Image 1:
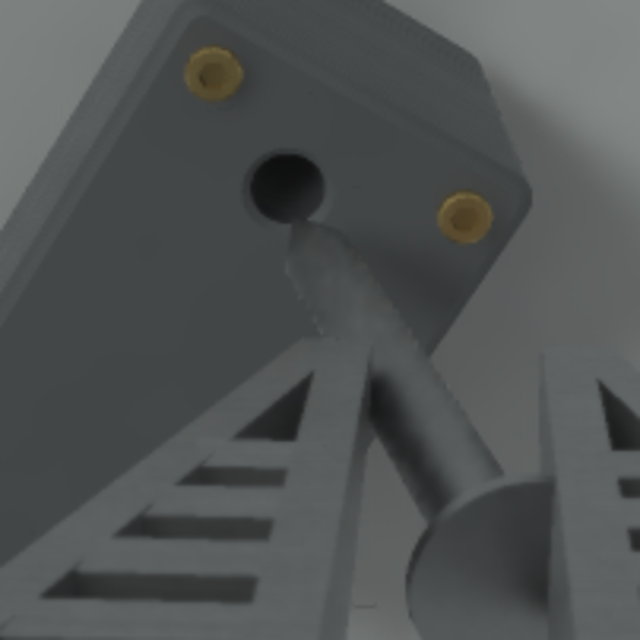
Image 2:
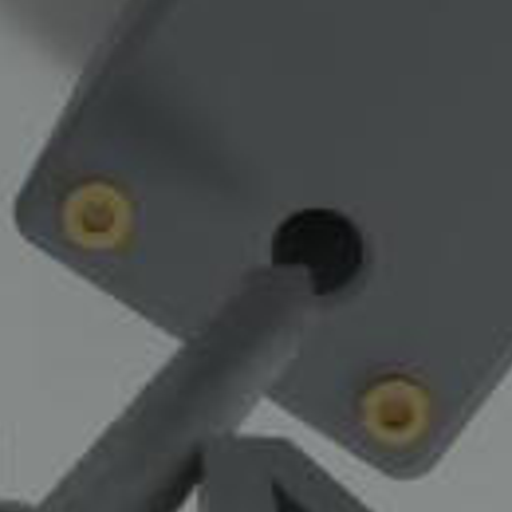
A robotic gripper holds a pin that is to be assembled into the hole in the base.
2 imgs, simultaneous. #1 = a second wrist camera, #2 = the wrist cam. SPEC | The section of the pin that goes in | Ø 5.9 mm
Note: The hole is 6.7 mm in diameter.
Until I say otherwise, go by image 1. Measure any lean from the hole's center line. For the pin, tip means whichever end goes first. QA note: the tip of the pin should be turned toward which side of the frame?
Right

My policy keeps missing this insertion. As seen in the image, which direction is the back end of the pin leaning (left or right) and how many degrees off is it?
Right, 11 degrees

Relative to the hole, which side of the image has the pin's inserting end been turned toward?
Left

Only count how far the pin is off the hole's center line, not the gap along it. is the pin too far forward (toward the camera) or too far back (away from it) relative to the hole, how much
too far back, 0.8 mm

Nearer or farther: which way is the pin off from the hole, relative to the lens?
Farther

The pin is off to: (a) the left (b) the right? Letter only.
b
